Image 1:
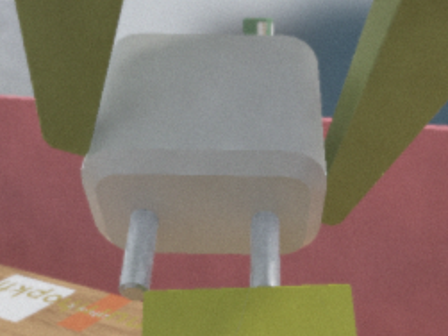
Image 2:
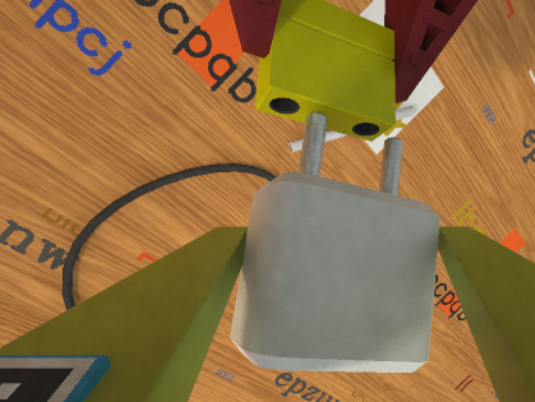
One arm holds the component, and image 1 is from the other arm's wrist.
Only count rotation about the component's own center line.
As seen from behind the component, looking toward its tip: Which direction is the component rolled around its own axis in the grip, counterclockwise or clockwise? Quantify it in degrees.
27 degrees clockwise
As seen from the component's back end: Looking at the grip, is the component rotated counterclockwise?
No
